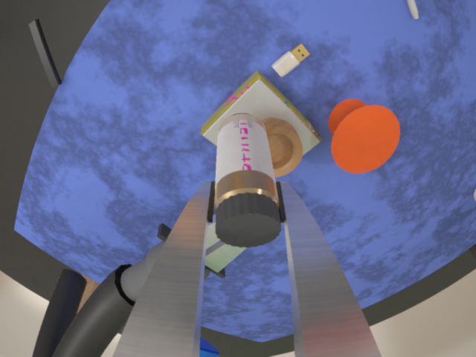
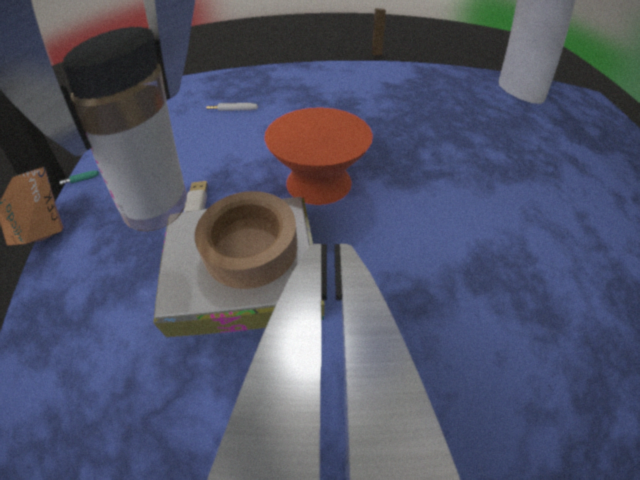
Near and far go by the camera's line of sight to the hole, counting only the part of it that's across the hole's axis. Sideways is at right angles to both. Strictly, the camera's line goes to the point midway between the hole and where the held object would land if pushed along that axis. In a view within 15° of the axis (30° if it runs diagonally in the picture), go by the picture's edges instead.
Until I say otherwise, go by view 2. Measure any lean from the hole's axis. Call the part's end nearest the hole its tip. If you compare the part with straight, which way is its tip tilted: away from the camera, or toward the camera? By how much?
Away from the camera, 7.1 degrees
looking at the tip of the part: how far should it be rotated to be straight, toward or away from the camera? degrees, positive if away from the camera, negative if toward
-7.1°
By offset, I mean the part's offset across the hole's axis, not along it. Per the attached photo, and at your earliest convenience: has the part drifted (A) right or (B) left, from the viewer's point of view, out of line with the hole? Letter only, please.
B
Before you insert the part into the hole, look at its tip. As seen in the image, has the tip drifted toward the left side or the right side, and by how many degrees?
The left side, 4.5 degrees
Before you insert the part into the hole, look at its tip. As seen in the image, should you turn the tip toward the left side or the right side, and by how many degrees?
The right side, 4.5 degrees
